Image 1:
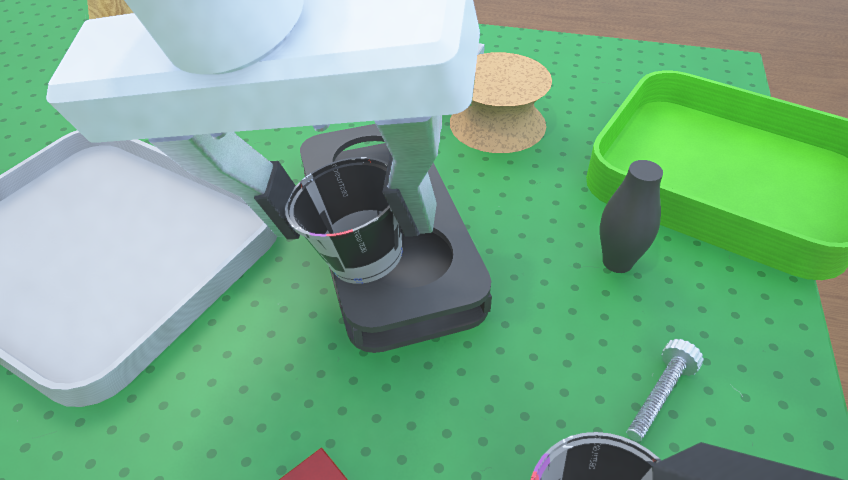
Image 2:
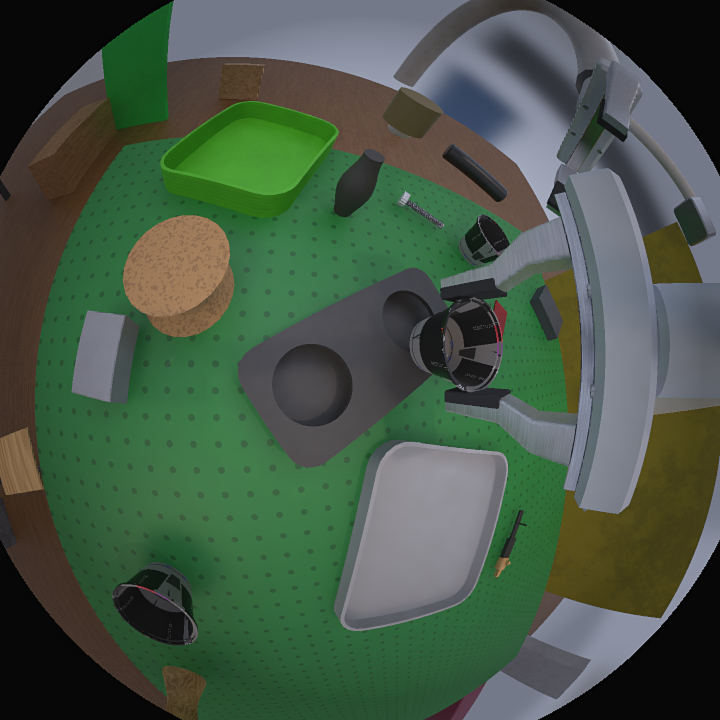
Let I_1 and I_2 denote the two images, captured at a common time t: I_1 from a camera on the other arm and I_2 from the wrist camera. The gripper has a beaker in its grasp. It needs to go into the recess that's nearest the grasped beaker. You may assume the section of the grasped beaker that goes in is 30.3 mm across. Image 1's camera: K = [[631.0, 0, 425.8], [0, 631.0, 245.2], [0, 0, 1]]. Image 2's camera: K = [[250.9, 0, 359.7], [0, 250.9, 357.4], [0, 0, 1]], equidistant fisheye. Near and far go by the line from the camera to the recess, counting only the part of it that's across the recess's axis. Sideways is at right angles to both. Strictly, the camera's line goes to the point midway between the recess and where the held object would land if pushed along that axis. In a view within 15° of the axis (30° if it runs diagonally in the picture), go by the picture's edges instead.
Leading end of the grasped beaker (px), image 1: (367, 256)
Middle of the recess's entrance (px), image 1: (408, 253)
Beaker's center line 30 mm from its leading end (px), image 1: (345, 202)
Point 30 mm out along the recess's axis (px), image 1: (406, 201)
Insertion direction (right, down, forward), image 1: [0.01, 0.69, 0.72]
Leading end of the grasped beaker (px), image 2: (430, 345)
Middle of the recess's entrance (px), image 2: (411, 320)
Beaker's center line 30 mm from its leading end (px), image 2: (470, 344)
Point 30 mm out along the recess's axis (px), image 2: (445, 302)
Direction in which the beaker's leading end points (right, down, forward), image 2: [-0.42, -0.02, 0.91]
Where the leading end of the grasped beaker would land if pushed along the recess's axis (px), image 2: (426, 346)
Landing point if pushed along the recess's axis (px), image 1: (367, 262)
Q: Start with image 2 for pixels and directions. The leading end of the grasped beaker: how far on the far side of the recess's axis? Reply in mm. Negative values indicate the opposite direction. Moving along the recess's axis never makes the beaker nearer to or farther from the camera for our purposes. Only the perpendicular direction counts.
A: +2.5
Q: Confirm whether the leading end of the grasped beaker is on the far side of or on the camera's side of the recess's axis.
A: Far side
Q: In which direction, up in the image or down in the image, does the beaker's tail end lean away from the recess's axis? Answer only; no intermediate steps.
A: Down
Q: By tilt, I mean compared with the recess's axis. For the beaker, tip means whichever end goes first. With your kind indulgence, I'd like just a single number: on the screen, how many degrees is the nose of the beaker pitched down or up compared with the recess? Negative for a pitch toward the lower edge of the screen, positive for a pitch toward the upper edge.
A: +11°
